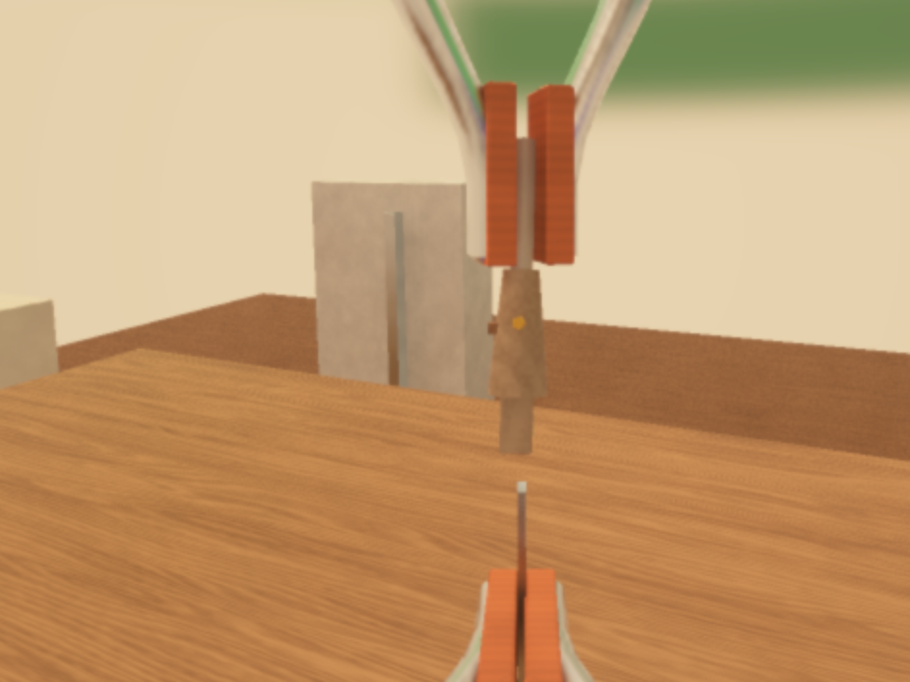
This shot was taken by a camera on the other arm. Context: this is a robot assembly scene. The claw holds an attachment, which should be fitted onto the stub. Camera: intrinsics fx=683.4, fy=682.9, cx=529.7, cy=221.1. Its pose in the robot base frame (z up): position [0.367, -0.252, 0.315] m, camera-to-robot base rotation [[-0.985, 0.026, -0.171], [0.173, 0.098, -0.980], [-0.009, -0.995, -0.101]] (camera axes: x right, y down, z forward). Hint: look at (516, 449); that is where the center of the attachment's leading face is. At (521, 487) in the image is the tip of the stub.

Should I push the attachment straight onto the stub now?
Not yet. Swing the attachment's tail end 9.3° nearer to the camera, pivoting on its leading end. Move the attachment 1 mm to the right. Then slide it straight on.

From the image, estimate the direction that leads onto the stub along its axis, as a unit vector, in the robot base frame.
[0.02, 0.07, -1.00]

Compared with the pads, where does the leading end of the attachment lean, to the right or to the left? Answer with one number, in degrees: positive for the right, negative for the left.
-4.1

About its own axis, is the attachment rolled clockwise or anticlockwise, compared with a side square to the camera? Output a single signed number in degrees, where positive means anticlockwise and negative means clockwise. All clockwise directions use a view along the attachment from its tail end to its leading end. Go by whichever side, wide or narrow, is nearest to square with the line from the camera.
-1.7

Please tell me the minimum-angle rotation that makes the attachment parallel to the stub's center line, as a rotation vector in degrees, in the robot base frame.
[-9, 3, 0]

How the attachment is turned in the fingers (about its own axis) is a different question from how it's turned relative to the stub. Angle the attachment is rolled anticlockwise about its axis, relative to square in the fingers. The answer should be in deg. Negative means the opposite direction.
-17.0
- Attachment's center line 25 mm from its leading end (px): (519, 333)
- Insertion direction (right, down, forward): [0.00, 1.00, 0.03]
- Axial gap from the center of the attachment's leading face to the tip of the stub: 8 mm
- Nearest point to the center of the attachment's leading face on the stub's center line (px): (521, 449)
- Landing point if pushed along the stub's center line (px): (516, 487)
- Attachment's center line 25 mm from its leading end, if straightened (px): (516, 335)
